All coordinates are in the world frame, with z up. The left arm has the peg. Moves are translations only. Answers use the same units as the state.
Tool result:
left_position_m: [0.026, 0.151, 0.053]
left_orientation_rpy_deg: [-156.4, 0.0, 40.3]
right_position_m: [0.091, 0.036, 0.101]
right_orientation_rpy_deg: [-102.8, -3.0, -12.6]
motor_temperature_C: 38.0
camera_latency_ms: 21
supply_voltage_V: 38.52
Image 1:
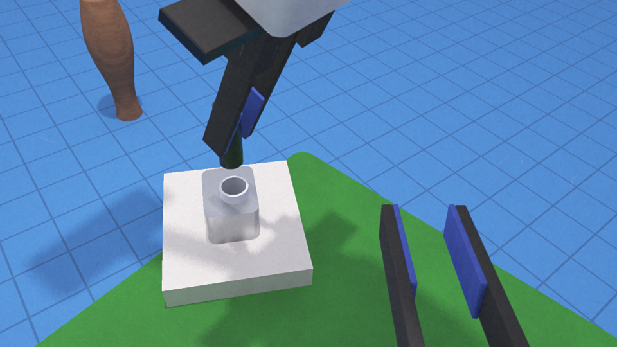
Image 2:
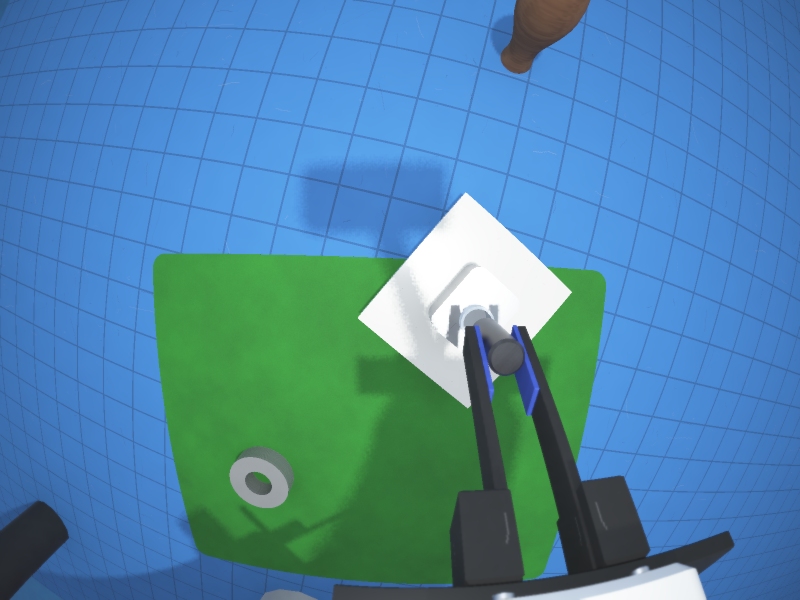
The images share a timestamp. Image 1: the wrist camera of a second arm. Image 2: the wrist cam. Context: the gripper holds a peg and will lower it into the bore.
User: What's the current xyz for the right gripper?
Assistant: [0.091, 0.036, 0.101]
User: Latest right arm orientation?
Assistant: [-102.8, -3.0, -12.6]
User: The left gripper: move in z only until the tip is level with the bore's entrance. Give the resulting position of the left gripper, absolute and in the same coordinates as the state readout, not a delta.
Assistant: [0.026, 0.151, 0.032]
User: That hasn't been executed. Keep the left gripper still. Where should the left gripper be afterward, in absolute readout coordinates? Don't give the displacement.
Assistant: [0.026, 0.151, 0.053]
